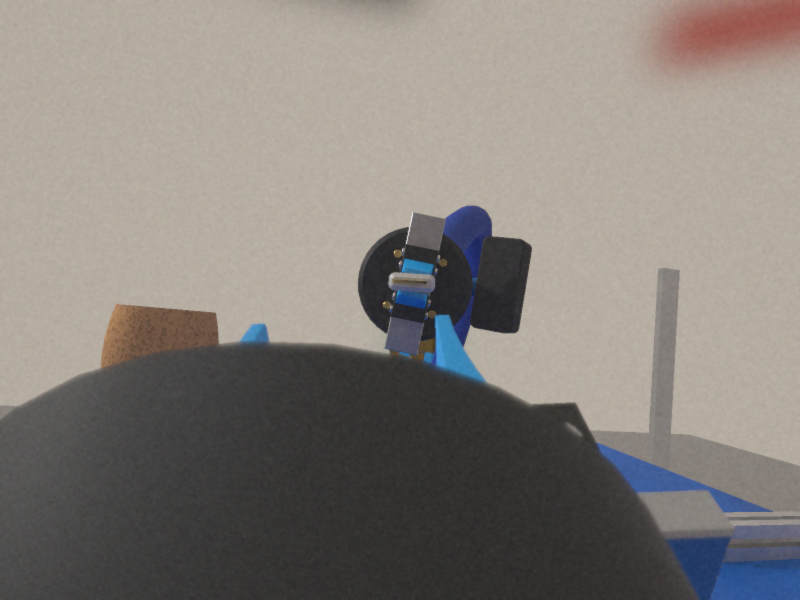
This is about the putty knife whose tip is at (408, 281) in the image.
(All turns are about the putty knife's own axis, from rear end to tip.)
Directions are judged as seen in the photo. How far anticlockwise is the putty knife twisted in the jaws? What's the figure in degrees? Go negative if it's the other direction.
8.0
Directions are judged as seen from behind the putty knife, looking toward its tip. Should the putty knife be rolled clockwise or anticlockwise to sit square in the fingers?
anticlockwise
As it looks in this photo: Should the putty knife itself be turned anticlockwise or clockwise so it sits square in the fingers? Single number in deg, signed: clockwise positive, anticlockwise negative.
8.0
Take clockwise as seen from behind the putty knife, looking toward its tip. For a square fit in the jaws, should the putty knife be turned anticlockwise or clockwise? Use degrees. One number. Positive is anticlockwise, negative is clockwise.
8.0
